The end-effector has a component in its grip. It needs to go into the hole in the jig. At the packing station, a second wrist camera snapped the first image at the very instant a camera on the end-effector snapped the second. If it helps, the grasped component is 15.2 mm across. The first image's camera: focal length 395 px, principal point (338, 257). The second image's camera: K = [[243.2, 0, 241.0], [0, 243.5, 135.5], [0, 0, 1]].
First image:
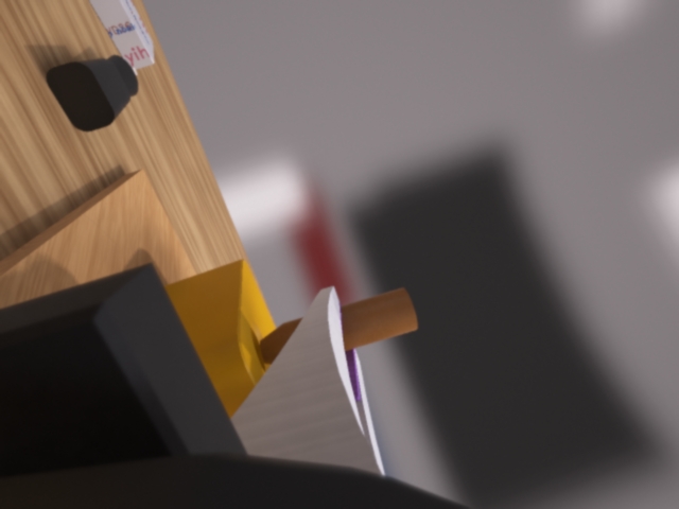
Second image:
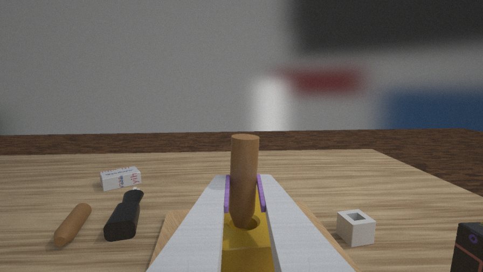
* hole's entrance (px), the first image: (261, 348)
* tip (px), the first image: (263, 352)
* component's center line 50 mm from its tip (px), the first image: (402, 310)
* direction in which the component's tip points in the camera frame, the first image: [-0.96, 0.27, -0.07]
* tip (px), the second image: (240, 224)
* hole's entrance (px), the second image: (243, 221)
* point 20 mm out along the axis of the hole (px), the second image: (242, 190)
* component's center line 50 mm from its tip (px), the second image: (245, 141)
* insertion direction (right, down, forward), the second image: [0.01, 0.98, 0.19]
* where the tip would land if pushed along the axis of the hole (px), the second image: (240, 226)
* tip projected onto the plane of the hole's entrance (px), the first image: (259, 353)
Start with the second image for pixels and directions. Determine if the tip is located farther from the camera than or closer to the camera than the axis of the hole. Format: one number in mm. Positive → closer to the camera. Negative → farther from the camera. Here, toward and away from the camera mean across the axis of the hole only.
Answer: +6.0
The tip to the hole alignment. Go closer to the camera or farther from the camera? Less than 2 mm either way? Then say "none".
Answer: farther
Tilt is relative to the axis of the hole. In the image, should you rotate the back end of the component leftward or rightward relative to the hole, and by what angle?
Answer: Leftward, 3°
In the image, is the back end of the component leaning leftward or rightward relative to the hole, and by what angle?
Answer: Rightward, 3°
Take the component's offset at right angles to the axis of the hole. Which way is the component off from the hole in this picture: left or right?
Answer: left
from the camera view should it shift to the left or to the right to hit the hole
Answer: to the right
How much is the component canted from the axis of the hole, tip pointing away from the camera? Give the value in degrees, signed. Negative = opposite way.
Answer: +1
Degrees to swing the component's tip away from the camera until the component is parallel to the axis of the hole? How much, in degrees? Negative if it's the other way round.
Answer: -1
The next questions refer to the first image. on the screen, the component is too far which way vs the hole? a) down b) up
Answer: a
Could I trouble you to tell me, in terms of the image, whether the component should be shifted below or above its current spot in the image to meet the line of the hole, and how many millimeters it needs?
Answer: Above, 1.6 mm
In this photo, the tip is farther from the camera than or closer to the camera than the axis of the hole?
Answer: closer
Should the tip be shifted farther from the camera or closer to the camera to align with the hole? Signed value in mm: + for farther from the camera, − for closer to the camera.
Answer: +6.0
